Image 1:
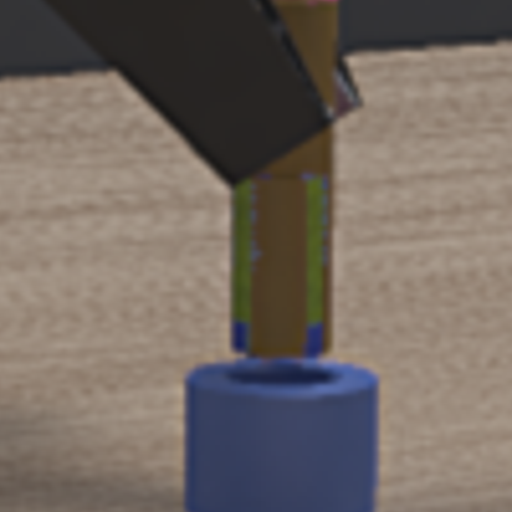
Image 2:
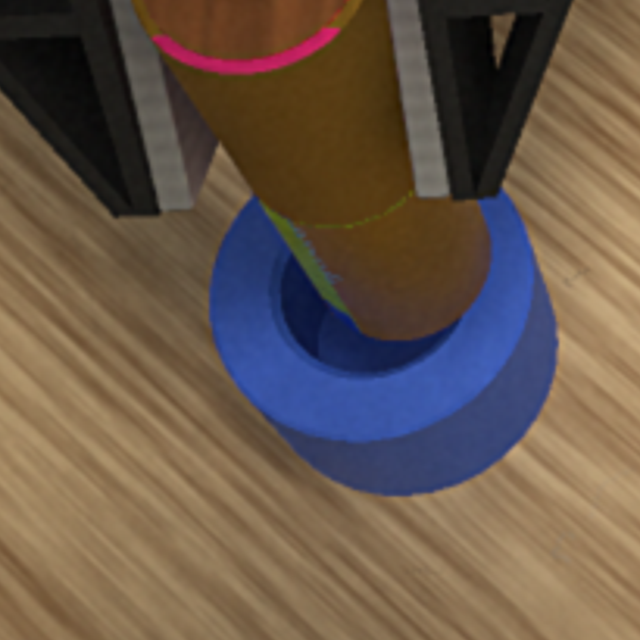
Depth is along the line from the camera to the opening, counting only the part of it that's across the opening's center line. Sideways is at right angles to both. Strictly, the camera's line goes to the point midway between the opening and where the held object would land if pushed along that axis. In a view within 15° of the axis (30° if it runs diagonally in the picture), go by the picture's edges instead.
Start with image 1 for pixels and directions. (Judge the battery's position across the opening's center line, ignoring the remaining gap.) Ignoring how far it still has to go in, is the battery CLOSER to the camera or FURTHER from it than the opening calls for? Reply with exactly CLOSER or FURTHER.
FURTHER
